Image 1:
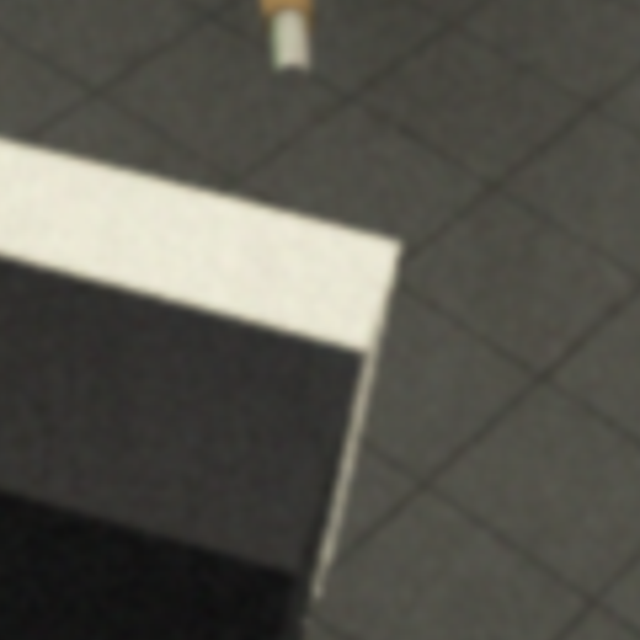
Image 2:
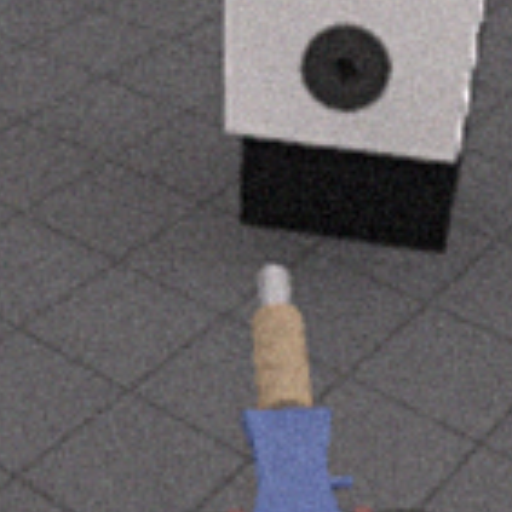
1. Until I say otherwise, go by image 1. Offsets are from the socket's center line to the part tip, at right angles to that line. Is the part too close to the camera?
No.

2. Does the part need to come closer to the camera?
Yes.

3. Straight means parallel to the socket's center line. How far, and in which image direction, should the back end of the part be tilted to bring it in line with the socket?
15° to the right
